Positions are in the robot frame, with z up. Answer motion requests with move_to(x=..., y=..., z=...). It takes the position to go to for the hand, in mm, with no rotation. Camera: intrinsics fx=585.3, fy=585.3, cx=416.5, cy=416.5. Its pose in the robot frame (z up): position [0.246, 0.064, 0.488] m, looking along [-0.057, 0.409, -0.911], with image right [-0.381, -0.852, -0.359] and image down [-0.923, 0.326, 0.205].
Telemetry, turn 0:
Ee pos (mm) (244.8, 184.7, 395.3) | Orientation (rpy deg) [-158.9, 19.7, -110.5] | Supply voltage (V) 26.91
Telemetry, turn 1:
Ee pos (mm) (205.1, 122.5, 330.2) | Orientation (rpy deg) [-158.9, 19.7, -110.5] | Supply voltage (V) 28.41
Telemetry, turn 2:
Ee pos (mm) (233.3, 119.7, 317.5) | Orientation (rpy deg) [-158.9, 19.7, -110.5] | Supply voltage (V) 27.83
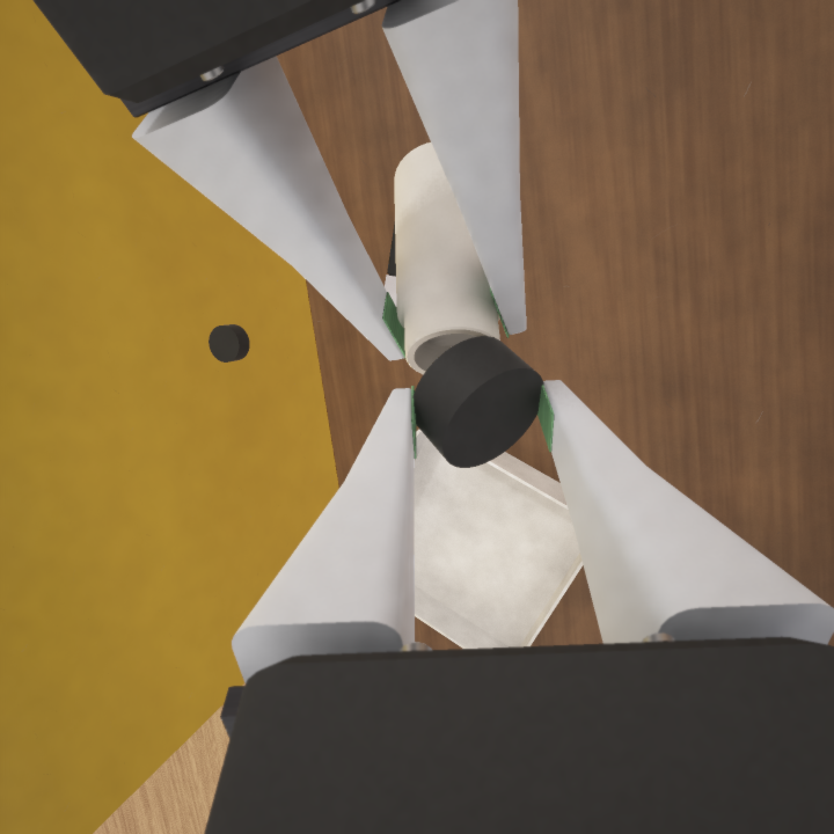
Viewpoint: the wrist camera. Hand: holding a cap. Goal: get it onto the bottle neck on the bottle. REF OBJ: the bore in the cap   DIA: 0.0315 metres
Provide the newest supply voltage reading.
27.83 V

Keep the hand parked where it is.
move_to(x=233.3, y=119.7, z=317.5)

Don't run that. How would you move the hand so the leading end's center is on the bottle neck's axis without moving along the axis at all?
move_to(x=233.3, y=121.8, z=317.2)
